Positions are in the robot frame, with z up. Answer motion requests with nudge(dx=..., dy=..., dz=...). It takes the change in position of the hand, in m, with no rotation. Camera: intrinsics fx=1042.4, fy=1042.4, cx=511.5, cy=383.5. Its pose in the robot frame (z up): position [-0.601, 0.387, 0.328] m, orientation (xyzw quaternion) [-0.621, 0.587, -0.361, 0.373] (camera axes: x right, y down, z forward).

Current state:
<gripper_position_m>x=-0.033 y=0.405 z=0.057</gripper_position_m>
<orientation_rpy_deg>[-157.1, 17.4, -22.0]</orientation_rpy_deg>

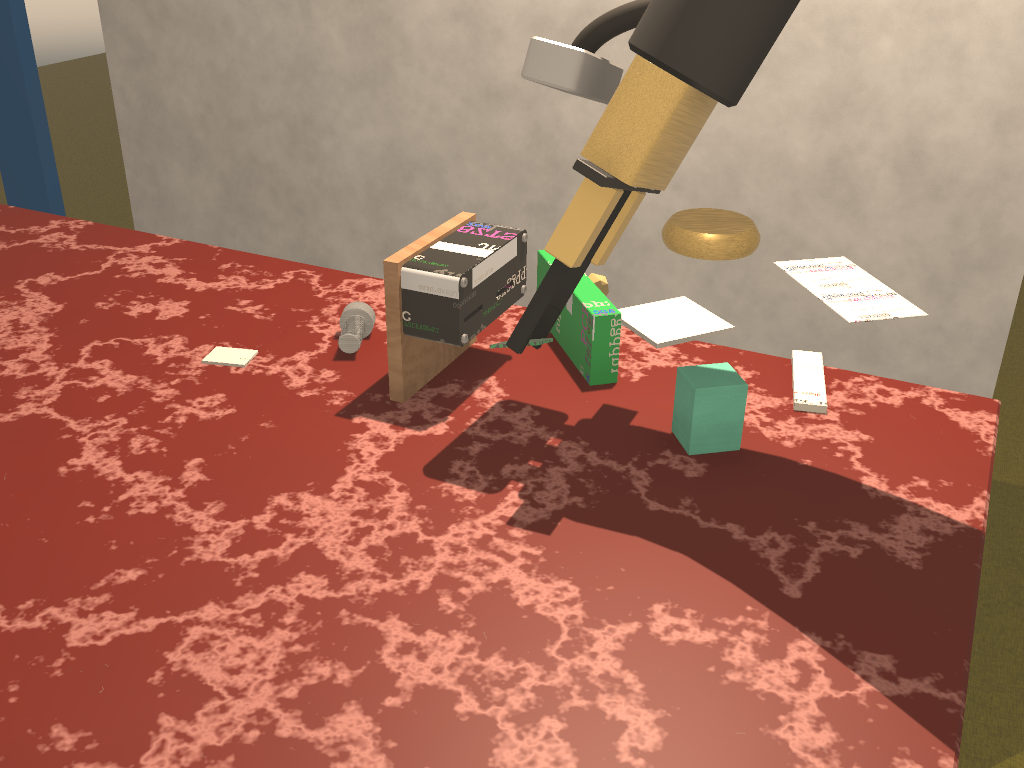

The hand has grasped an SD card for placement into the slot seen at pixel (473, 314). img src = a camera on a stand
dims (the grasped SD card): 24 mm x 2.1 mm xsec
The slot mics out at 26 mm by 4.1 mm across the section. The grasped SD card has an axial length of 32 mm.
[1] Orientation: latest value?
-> [-157.1, 17.4, -22.0]
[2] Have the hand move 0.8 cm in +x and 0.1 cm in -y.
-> nudge(dx=0.008, dy=-0.001, dz=0.000)
